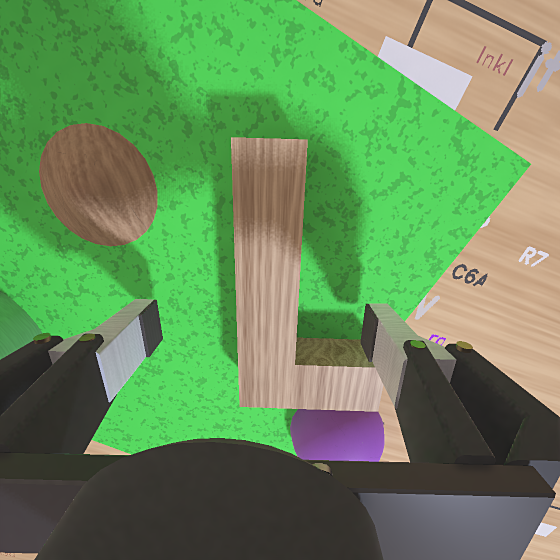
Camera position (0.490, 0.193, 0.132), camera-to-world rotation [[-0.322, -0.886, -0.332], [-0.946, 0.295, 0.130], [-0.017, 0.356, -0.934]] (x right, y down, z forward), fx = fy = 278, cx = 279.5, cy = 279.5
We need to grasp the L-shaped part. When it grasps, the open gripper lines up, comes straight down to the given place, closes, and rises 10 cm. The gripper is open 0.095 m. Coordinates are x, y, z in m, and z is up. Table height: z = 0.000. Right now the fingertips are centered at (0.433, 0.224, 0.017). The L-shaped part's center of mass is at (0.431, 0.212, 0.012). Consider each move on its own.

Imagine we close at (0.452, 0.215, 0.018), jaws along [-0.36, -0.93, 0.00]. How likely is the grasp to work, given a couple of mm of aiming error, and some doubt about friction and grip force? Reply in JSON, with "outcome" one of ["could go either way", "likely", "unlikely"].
{"outcome": "likely"}

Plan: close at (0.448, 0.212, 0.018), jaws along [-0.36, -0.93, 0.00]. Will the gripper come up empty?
No

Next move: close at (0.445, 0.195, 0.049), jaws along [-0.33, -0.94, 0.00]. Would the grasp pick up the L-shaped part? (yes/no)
no

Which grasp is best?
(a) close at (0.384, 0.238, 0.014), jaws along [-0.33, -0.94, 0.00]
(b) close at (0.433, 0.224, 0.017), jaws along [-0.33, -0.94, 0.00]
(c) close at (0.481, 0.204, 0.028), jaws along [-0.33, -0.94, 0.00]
(b)

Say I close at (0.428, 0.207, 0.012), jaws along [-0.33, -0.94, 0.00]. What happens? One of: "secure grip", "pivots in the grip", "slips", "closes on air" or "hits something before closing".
secure grip

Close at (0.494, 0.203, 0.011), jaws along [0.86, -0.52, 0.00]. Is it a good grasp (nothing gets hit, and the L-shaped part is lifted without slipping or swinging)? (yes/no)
no

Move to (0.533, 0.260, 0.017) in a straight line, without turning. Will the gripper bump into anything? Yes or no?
Yes

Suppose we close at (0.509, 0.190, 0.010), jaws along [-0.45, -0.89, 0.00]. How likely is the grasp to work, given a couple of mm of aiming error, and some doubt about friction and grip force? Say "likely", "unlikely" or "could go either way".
could go either way
